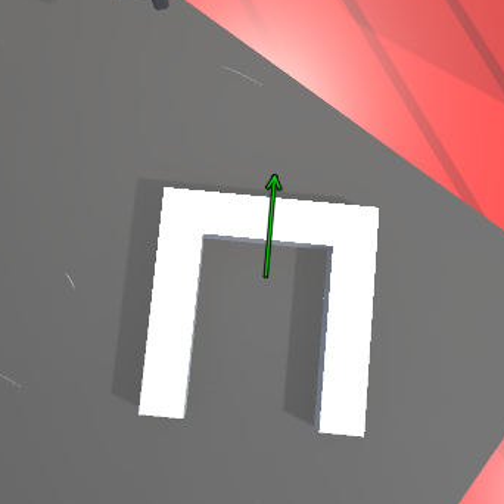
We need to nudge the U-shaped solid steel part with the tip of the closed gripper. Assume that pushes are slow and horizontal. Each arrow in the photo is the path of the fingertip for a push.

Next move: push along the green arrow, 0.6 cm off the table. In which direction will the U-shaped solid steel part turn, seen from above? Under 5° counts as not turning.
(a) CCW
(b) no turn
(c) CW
b
